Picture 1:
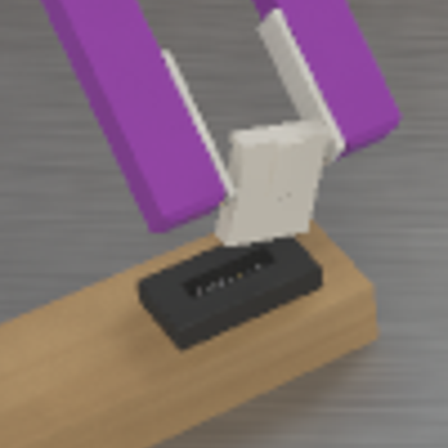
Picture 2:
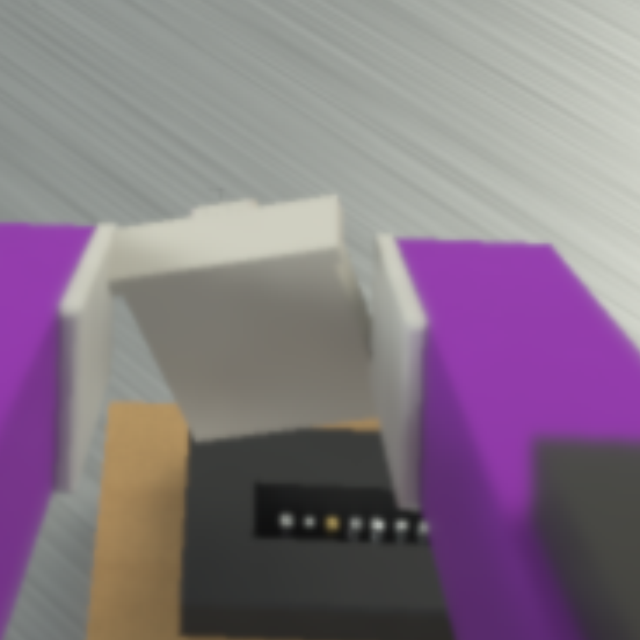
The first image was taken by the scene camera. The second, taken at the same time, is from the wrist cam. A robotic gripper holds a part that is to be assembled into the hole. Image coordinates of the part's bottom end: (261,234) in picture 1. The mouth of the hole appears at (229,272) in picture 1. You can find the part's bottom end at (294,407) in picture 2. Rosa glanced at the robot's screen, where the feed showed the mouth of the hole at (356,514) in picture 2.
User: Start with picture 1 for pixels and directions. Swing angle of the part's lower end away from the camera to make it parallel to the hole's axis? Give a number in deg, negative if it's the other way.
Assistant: 6

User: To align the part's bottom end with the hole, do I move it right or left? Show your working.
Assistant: Lower end at (261,234), hole at (229,272)
Gap along the axis ≈ 9.5 mm
Pushed straight in, it lands at (266,271)
Its miss has a component of 37.2 px right
Scale that way ≈ 5.44 px/mm
Offset = 37.2 / 5.44 = 6.8 mm
Answer: left

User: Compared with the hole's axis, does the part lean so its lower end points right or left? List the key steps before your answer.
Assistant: Lower end at (261,234)
20 mm back along its center line: (280,145)
If it were straight, that would be at (251,153)
The difference has a component of 29.7 px right
At about 5.58 px/mm, that's 29.7 / 5.58 = 5.3 mm
Its tail end leans asin(5.3 / 20) = 15° that way, so its lower end points left
Answer: left

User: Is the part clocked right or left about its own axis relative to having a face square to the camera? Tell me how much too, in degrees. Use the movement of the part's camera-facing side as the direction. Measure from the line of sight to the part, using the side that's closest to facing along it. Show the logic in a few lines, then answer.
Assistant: Across its lower end, its midline runs from (220,241) to (301,226)
Square to the camera, that would run from (216,227) to (307,241)
So it's rolled about 34° right
Answer: right, 34°

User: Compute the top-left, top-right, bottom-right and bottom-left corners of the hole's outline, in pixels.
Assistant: (179,283), (264,246), (278,260), (192,299)

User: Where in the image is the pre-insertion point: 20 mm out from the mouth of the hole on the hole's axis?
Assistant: (217,193)

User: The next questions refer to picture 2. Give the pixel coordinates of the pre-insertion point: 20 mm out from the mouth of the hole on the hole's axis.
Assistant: (371,378)

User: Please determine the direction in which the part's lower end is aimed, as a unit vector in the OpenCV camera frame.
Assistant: [0.28, 0.75, 0.60]

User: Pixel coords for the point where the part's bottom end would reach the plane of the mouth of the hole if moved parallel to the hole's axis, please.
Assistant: (290,469)

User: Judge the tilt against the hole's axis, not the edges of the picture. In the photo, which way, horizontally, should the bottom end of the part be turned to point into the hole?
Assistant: Left
